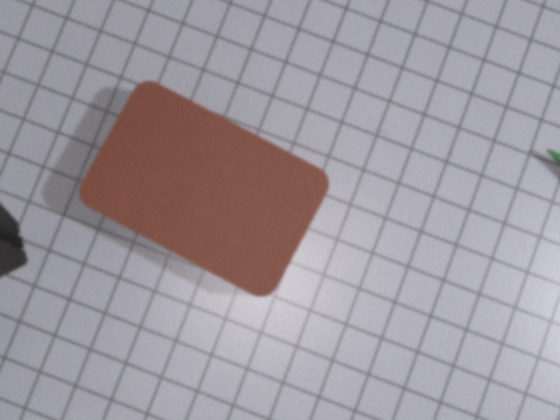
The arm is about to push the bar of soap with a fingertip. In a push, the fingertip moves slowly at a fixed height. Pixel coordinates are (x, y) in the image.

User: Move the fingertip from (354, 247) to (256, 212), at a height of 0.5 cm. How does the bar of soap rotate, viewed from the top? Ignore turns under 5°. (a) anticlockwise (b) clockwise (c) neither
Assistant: c
